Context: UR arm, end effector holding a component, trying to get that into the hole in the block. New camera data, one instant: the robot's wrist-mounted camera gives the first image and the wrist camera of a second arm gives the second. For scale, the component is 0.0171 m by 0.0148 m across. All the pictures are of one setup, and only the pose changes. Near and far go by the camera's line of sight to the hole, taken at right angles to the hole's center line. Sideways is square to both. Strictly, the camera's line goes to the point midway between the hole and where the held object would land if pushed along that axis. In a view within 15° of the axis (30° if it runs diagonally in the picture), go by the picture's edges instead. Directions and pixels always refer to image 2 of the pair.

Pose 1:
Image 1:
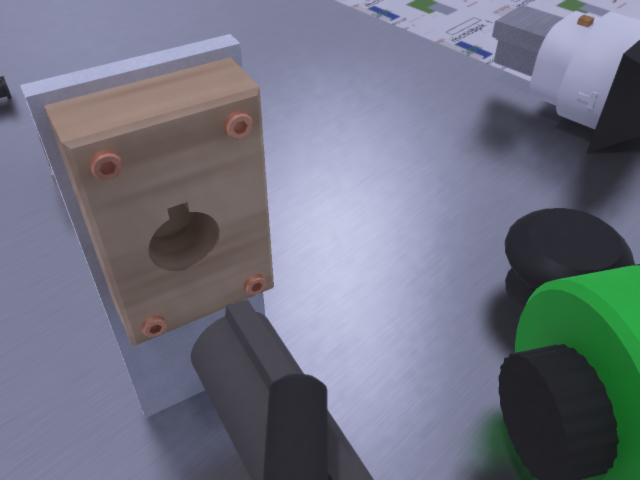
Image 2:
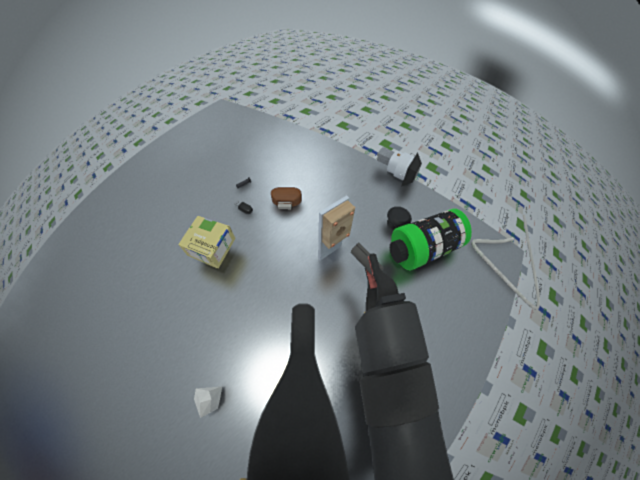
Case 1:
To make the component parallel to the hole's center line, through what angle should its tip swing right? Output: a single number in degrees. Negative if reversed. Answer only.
0
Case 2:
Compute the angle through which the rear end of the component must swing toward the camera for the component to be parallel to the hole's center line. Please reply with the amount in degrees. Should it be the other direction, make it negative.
0
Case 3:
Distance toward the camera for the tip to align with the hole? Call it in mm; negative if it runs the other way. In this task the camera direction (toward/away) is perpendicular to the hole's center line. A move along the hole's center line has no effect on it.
-2.0
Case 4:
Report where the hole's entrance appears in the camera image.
[340, 231]
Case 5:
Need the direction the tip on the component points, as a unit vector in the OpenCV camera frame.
[-0.60, -0.67, 0.42]

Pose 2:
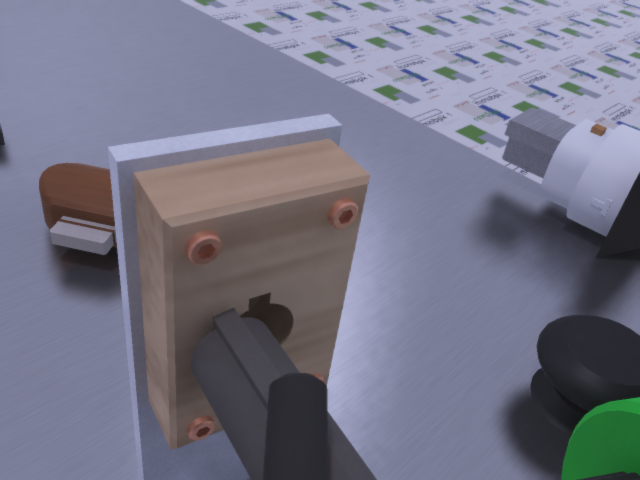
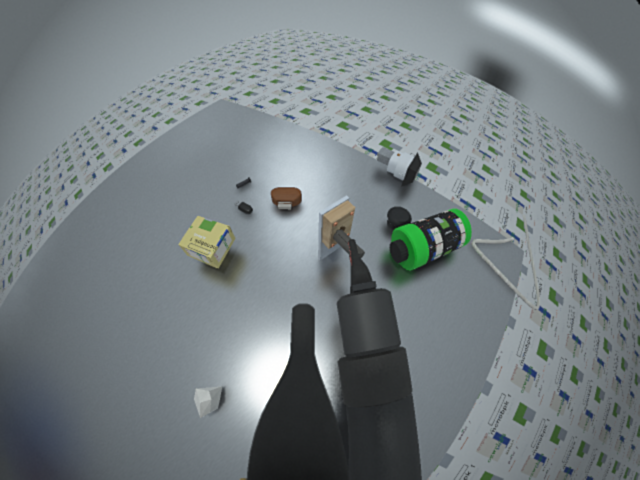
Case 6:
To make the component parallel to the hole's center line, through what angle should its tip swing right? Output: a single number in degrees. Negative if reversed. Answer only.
1
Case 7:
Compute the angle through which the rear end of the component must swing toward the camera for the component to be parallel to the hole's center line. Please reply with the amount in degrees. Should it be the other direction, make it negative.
-2
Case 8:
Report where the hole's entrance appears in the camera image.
[340, 231]
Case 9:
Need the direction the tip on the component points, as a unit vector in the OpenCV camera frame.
[-0.61, -0.65, 0.46]

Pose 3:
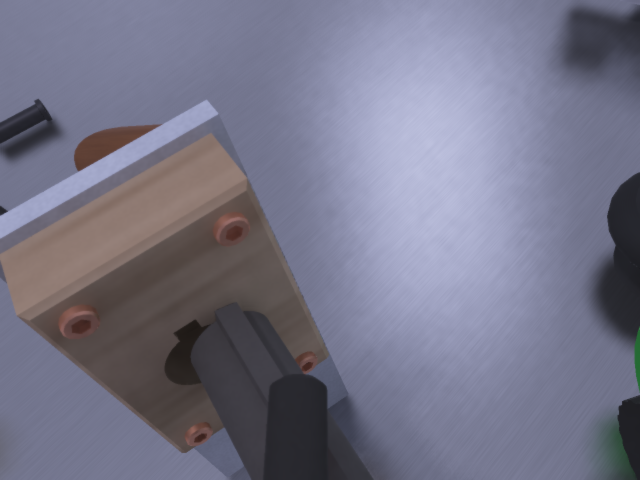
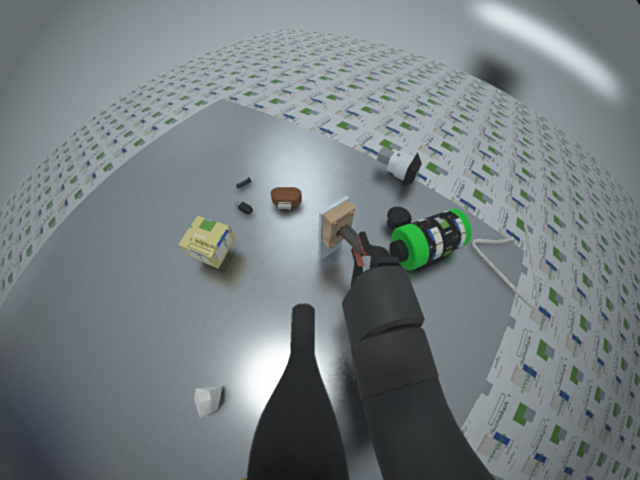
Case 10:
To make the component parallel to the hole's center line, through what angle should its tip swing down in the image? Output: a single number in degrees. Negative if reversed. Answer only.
0
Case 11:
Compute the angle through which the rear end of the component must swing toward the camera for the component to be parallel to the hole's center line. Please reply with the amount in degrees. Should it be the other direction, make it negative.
0
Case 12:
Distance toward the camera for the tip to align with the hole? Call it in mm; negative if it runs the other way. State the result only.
1.9
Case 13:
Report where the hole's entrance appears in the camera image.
[340, 231]
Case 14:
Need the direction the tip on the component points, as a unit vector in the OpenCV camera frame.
[-0.60, -0.67, 0.43]

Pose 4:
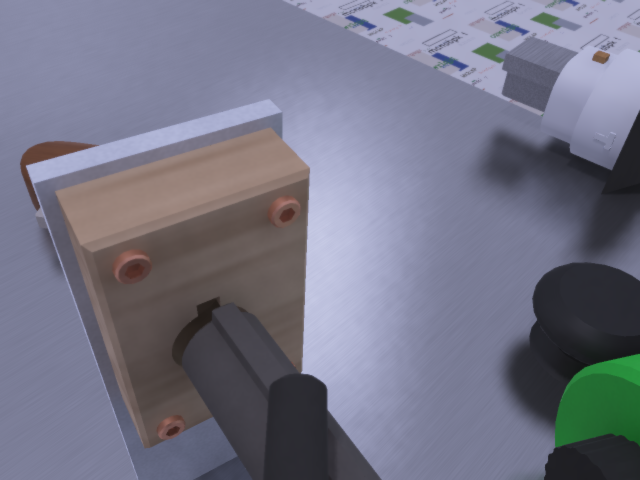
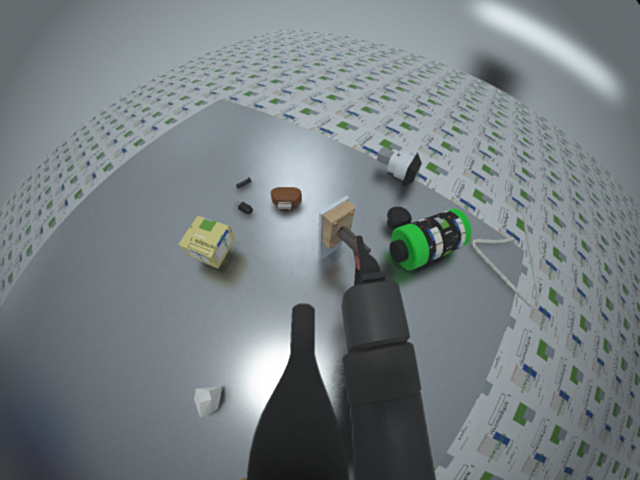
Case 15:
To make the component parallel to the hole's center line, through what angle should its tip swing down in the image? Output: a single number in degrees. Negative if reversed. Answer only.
-2
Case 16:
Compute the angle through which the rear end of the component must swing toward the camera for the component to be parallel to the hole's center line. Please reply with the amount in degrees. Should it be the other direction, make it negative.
3
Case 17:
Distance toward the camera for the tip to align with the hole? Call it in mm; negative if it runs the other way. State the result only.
-1.9
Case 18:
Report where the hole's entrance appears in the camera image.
[340, 231]
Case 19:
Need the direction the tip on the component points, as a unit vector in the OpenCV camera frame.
[-0.65, -0.66, 0.38]
